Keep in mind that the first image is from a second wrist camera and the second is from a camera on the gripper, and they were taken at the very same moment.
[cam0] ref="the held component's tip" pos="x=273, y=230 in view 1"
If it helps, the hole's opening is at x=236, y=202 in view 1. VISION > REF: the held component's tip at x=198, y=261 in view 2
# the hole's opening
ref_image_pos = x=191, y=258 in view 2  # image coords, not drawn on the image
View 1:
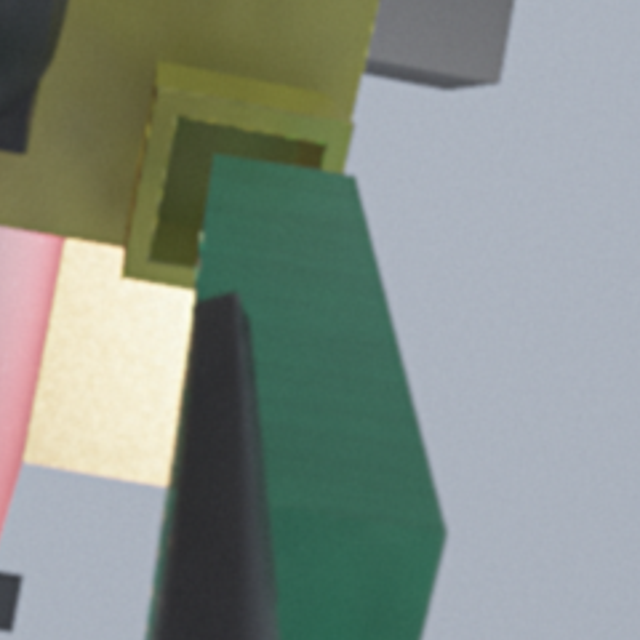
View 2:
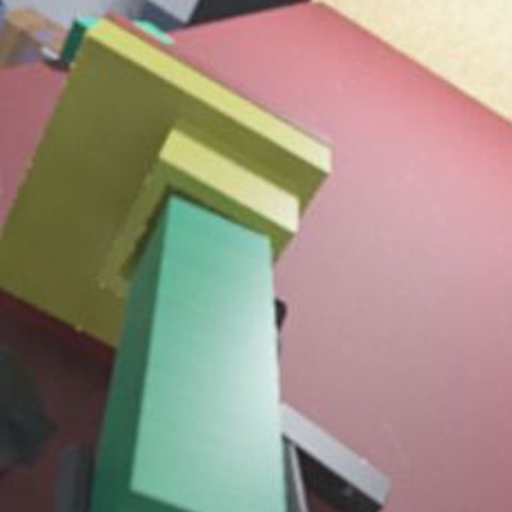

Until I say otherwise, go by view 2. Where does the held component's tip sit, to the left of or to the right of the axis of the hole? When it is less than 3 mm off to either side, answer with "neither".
neither
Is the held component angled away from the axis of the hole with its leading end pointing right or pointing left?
Left
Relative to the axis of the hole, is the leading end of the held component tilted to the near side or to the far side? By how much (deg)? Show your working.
If it were straight, the held component would be seen about 23° from end-on
It's seen about 29° from end-on
Its rear end leans 29 - 23 = 6° to the far side, so its leading end points to the near side
Final answer: Near side, 6°
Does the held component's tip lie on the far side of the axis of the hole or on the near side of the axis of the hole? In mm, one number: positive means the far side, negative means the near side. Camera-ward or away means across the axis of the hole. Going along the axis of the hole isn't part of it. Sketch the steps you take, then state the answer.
View 2: leading end at x=198, y=261, hole at x=191, y=258
View 1: leading end at x=273, y=230, hole at x=236, y=202
Let g be the gap along the axis, d the offset away from view 2's camera, and s the offset to the right in view 2
s ≈ 1.6 mm
In view 2 it looks 0.2 mm out along the axis: 0.39 g + 0.92 d - 0.01 s = 0.2
In view 1 it looks 4.8 mm across the axis (right is positive): -0.98 d - 0.22 s = 4.8
Solving: g = 13.0 mm, d = -5.3 mm
Final answer: -5.3
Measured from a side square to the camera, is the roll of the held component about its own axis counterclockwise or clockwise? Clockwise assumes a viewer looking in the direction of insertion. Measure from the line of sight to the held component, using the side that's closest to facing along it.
Clockwise
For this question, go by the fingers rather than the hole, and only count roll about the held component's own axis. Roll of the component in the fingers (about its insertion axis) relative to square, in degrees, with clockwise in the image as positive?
25°
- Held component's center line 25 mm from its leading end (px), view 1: x=275, y=295
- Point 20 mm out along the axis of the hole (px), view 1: x=244, y=234
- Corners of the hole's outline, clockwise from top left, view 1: x=177, y=116, x=325, y=144, x=293, y=286, x=148, y=260
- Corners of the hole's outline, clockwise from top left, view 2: x=167, y=183, x=268, y=239, x=213, y=328, x=118, y=277
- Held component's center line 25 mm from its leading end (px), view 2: x=193, y=322
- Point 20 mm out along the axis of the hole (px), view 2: x=181, y=293
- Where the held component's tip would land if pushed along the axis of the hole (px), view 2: x=203, y=240
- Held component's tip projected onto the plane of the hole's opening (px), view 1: x=266, y=210
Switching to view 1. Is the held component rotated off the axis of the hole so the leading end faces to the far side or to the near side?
Near side
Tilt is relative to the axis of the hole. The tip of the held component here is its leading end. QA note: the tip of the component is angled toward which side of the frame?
Right
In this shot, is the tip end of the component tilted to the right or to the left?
It's tilted to the right.
